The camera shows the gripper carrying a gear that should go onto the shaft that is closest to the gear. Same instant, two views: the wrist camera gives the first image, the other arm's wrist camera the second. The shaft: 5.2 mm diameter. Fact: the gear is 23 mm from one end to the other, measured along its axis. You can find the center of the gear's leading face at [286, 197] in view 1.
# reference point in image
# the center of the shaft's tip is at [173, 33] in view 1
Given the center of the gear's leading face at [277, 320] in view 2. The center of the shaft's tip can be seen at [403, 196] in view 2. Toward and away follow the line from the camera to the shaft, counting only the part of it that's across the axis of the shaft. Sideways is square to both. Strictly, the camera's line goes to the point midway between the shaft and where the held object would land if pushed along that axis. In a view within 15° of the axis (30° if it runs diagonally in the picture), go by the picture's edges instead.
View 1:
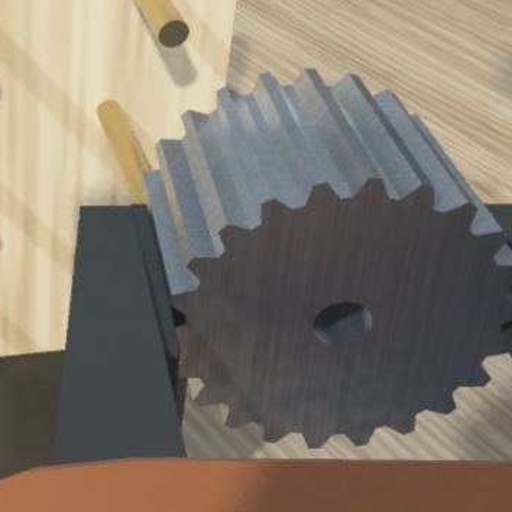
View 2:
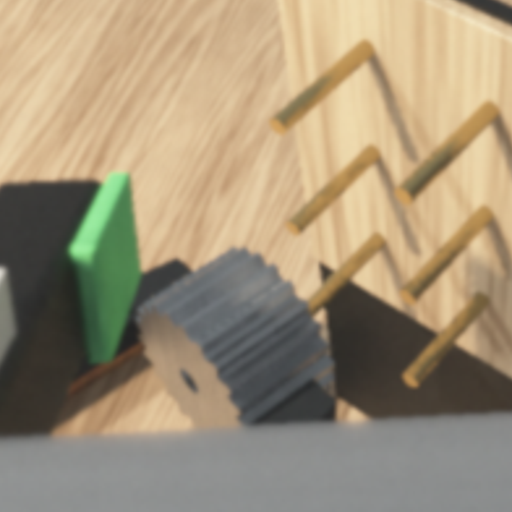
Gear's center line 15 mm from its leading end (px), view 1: [319, 273]
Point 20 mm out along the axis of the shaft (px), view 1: [214, 100]
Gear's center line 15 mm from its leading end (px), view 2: [222, 358]
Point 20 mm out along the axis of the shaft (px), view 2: [349, 250]
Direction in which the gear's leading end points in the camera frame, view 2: [0.72, -0.49, 0.48]
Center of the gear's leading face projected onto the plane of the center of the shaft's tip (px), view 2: [405, 193]
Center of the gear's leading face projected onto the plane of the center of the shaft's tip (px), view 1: [178, 24]

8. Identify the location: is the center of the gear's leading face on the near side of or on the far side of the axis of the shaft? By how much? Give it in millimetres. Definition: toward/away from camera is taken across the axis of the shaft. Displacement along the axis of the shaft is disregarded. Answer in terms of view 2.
2 mm to the near side

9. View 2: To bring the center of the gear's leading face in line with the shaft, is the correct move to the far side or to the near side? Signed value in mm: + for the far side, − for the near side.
2

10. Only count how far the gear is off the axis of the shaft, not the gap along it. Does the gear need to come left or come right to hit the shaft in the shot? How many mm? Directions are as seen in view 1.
Left, 1 mm

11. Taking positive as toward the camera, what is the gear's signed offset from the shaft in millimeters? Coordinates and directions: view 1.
+1 mm
